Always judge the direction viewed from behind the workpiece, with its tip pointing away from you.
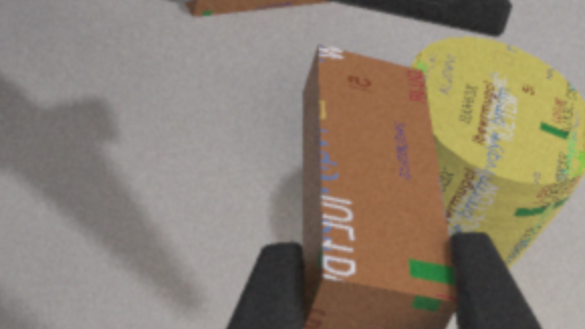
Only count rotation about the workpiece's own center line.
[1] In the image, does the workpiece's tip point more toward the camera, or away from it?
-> Away

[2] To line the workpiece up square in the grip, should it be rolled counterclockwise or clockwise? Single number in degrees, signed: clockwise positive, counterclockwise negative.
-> -20

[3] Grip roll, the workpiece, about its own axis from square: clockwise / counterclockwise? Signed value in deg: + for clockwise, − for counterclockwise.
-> 20
